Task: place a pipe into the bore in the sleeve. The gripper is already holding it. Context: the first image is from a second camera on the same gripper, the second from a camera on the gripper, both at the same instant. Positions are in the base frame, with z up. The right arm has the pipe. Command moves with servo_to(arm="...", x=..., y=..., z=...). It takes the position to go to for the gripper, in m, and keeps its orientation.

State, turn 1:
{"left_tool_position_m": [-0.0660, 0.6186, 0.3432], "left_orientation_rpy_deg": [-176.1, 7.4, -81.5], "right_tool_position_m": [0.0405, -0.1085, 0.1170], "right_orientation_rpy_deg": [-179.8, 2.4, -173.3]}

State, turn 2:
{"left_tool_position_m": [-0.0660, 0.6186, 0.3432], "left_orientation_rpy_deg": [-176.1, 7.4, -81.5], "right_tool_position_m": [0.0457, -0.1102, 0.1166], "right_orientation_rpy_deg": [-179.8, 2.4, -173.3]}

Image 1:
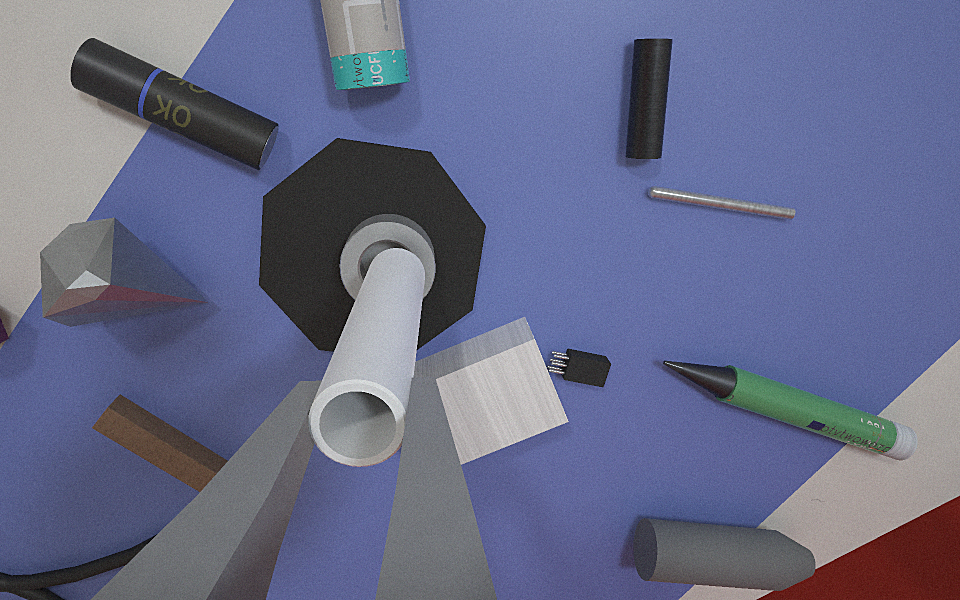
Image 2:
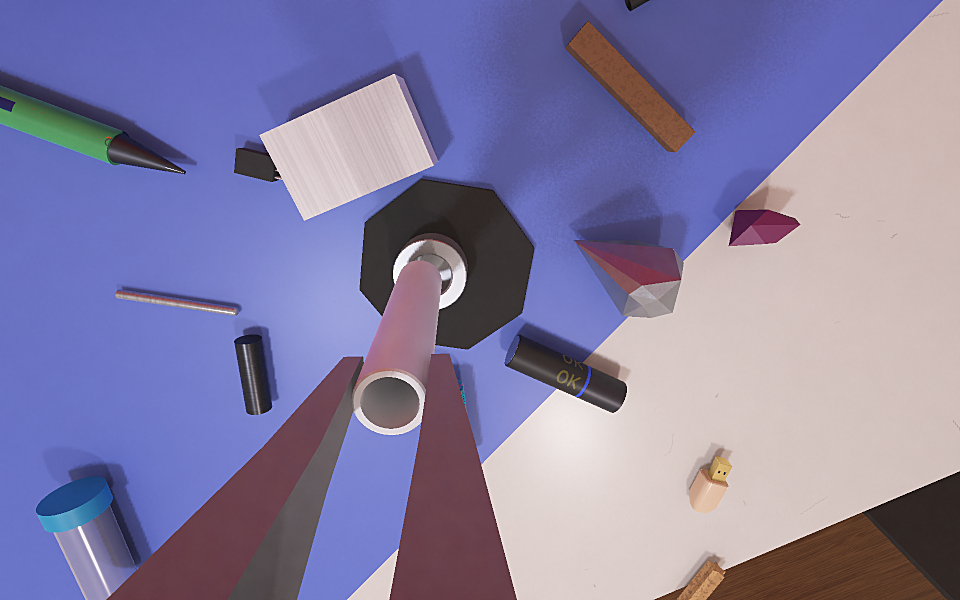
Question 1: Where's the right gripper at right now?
[0.0457, -0.1102, 0.1166]
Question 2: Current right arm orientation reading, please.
[-179.8, 2.4, -173.3]
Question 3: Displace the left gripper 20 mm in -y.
servo_to(arm="left", x=-0.0660, y=0.5986, z=0.3432)
